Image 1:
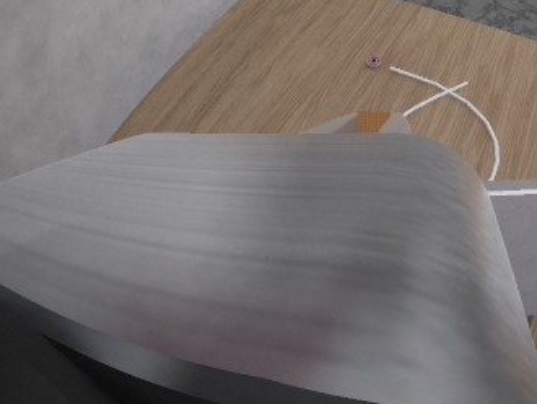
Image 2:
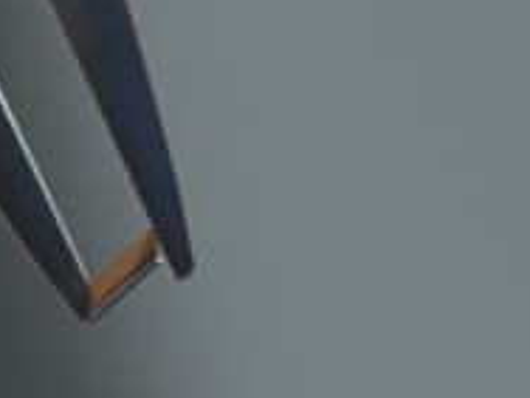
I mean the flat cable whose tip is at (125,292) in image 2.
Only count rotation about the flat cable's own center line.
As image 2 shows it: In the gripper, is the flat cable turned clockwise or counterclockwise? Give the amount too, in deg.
17.9° counterclockwise
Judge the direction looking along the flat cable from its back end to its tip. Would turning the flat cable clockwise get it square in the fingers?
no
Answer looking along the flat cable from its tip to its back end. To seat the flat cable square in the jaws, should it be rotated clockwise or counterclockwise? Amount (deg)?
17.9° clockwise
